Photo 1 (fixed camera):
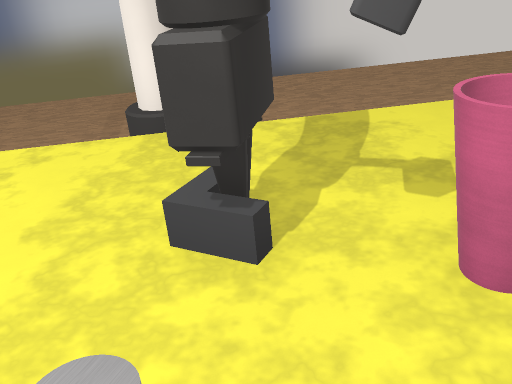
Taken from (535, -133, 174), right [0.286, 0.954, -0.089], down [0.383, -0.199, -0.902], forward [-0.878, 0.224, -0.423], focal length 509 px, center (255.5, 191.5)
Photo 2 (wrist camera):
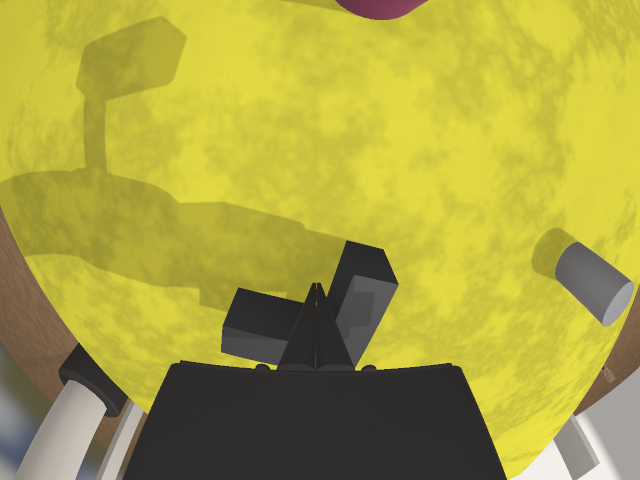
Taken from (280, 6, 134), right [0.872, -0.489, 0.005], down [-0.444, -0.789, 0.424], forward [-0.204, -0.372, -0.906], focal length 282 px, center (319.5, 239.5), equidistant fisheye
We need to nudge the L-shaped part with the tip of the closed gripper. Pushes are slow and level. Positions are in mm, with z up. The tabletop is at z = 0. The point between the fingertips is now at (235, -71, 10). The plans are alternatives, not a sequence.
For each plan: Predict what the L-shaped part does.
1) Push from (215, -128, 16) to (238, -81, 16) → It slides, and turns counterclockwise by about 40° (seen from above).
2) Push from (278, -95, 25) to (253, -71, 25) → It slides, and turns counterclockwise by about 20° (seen from above).
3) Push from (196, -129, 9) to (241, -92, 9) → It slides, and turns counterclockwise by about 35° (seen from above).
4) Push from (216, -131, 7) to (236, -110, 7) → It slides, and turns counterclockwise by about 20° (seen from above).
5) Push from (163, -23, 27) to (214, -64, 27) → It slides along with almost no turn.
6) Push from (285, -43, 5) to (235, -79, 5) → It slides along with almost no turn.
